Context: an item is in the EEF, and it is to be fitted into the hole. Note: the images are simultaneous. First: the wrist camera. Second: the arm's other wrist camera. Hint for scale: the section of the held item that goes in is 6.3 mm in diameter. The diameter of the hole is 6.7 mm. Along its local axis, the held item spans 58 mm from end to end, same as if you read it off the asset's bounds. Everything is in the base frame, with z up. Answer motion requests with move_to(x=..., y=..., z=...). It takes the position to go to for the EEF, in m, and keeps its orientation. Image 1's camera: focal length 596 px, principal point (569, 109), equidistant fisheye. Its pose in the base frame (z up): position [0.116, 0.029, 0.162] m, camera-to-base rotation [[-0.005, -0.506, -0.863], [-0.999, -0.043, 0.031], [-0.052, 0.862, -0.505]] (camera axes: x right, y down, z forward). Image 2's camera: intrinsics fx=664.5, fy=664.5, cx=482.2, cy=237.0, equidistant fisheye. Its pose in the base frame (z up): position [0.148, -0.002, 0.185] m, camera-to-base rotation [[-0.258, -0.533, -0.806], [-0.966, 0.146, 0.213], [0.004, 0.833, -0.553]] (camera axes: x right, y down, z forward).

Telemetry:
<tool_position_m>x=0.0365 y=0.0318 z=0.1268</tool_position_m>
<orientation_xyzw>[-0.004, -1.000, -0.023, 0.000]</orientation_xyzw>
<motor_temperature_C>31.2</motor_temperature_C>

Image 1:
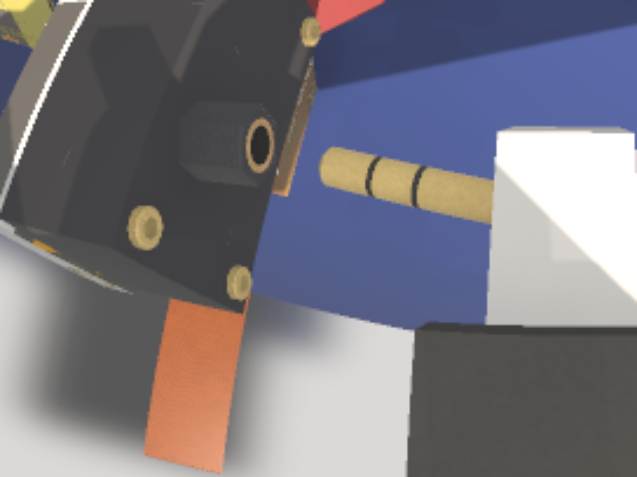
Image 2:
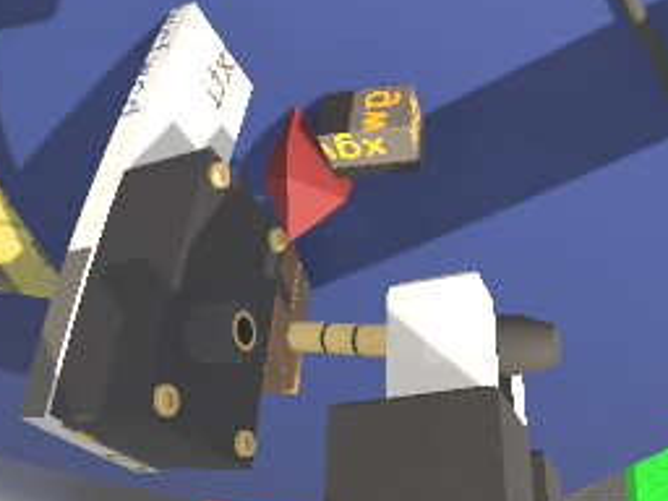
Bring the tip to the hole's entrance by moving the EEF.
move_to(x=0.0366, y=0.0451, z=0.1243)

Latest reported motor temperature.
31.2 C

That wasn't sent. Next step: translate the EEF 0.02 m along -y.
move_to(x=0.0365, y=0.0118, z=0.1268)
